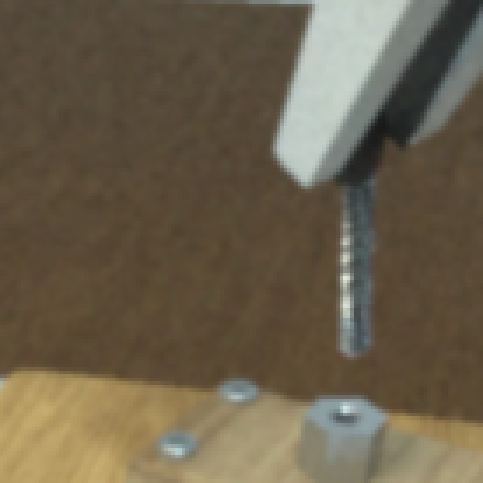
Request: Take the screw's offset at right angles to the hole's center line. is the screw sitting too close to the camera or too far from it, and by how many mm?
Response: too far from the camera, 6.2 mm

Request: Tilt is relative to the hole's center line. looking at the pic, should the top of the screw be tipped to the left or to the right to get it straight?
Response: right
